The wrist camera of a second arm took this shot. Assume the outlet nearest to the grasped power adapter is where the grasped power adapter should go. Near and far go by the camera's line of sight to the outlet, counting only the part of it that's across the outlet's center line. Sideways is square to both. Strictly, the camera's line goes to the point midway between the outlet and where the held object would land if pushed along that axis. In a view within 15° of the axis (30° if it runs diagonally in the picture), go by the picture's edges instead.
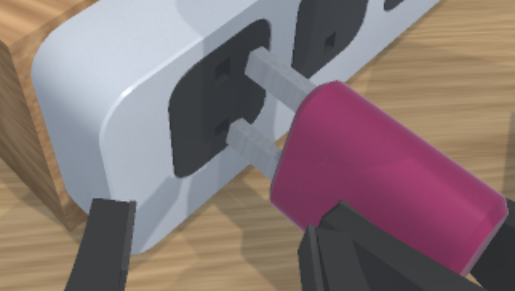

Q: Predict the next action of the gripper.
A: Turn the grasped power adapter 15° counterclockwise, as seen from its rear end. Move the grasped power adapter 4 mm down in the image and 1 mm closer to the camera. Then slide it straight in.
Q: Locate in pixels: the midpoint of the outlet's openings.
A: [222, 102]
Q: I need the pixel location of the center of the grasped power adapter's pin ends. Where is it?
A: [241, 95]
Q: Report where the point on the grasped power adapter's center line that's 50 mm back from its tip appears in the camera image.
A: [418, 234]
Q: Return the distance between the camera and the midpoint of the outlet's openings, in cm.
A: 16.4 cm
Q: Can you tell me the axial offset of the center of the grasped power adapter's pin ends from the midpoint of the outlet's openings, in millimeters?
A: 2 mm
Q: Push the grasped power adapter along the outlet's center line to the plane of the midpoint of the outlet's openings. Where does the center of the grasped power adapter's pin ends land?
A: [235, 90]
